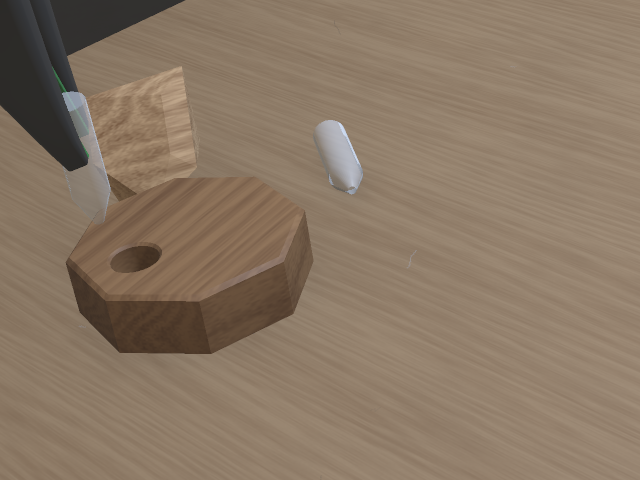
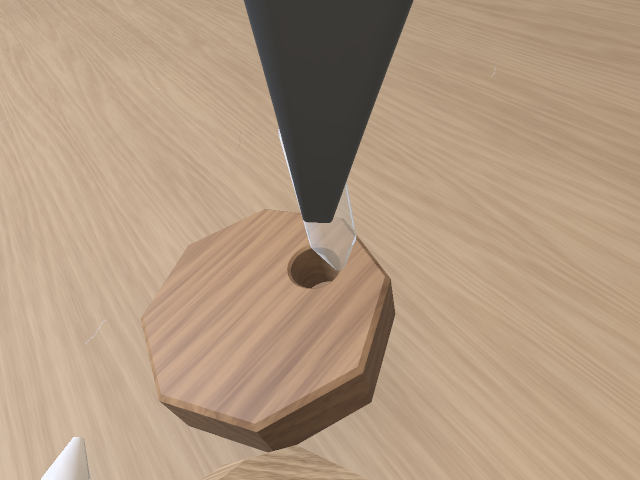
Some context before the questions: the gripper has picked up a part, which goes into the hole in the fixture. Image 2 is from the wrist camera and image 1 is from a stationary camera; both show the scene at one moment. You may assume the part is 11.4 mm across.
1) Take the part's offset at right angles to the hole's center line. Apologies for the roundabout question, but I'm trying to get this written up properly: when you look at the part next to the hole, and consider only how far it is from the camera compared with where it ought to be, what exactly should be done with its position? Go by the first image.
Move it closer to the camera

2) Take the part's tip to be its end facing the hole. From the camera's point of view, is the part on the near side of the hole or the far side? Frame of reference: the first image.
The far side.

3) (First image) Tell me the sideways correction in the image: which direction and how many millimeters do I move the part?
Right, 7 mm

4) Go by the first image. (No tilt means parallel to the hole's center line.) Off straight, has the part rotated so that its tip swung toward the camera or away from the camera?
Away from the camera

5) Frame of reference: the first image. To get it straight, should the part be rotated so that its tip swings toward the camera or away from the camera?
Toward the camera
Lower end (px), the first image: x=99, y=221
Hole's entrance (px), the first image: x=134, y=257
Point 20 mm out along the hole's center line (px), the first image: x=119, y=198
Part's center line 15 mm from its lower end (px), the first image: x=87, y=179
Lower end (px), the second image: x=339, y=266
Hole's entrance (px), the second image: x=314, y=265
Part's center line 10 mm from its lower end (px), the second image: x=332, y=238
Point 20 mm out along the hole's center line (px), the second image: x=298, y=217
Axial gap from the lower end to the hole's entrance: 9 mm
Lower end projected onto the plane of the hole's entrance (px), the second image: x=344, y=286
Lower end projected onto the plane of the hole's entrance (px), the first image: x=106, y=247
